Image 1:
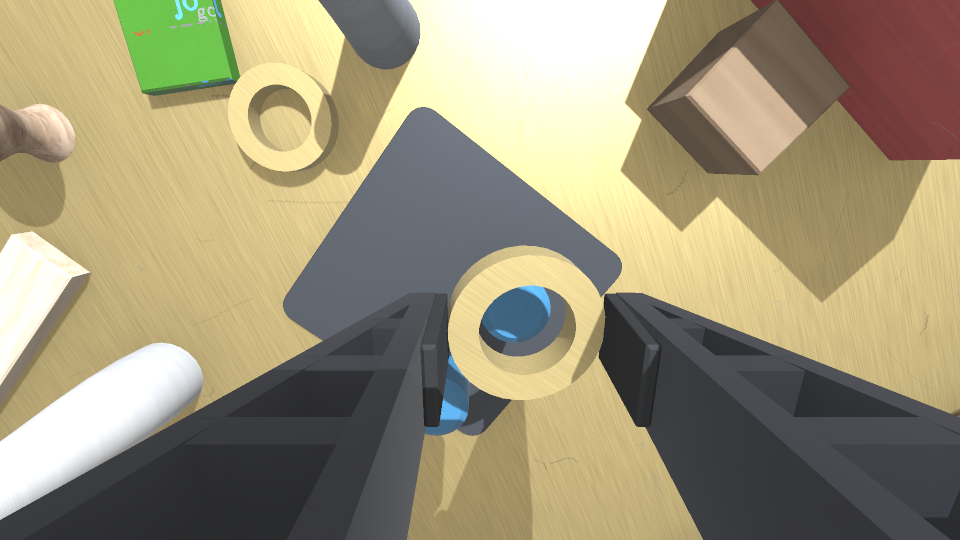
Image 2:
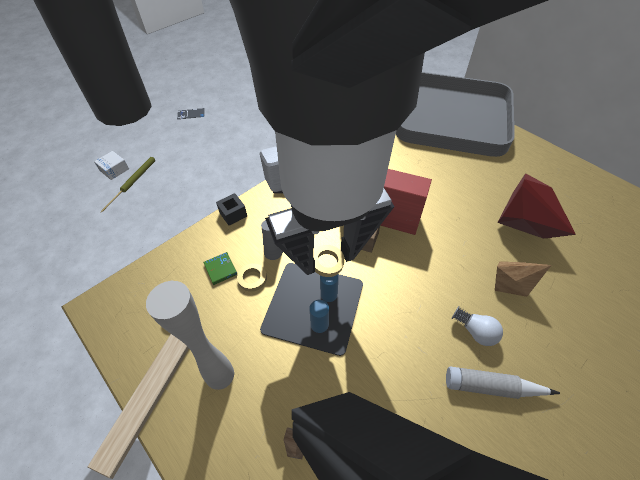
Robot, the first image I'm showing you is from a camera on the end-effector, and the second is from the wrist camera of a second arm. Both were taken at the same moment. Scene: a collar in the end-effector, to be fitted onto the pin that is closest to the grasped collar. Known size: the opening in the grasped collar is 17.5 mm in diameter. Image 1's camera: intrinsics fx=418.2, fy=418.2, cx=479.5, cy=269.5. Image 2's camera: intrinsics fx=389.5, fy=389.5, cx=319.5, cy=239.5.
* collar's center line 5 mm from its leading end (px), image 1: (526,327)
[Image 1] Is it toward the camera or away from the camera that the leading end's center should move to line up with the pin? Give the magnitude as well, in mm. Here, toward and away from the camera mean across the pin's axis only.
away, 4.5 mm
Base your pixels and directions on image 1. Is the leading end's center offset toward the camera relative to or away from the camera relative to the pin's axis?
toward
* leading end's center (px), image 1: (521,316)
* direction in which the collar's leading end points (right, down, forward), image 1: [-0.09, -0.31, 0.95]
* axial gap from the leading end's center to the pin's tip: 14.7 mm
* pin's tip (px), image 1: (515,312)
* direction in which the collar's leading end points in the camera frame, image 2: [-0.10, 0.56, 0.82]
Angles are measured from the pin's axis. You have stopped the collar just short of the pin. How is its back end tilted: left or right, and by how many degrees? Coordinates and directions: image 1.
Right, 3.9°
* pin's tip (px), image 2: (329,275)
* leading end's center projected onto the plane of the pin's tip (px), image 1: (514,293)
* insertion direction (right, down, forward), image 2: [0.01, 0.59, 0.80]
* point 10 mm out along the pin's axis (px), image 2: (329,269)
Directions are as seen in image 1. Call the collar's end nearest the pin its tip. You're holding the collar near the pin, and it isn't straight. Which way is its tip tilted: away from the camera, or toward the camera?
toward
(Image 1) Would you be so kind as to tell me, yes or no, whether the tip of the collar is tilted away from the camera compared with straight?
No
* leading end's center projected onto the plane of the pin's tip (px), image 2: (327,271)
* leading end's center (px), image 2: (327,262)
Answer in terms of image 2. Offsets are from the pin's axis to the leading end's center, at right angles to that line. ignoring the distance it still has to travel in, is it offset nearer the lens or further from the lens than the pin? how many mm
further from the lens, 4.1 mm
